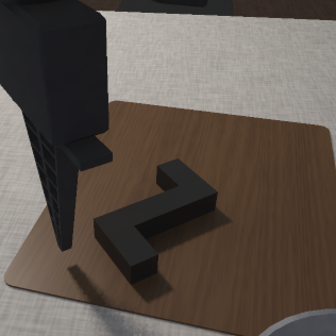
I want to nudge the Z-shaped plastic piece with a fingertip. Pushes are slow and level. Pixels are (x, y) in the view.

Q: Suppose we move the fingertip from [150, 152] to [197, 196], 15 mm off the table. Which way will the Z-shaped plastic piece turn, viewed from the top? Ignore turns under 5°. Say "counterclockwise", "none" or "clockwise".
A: clockwise
